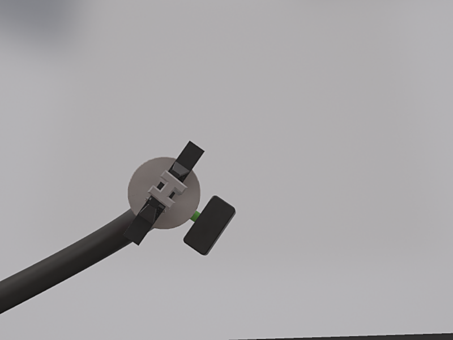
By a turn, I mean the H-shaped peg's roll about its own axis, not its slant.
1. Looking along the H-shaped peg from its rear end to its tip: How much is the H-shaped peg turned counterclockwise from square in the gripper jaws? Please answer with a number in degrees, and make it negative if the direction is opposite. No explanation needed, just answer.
4
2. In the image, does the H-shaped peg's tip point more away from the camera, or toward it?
Toward
